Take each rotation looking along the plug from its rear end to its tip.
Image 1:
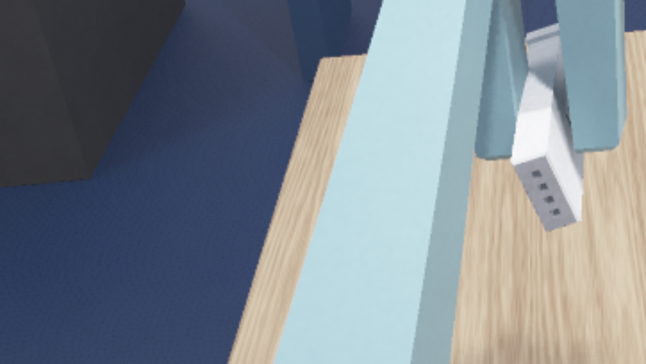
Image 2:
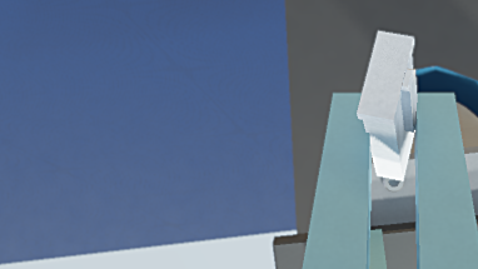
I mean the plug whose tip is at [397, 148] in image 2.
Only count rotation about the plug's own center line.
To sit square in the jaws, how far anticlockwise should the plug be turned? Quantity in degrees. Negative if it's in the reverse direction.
13

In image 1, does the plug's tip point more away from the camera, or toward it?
toward
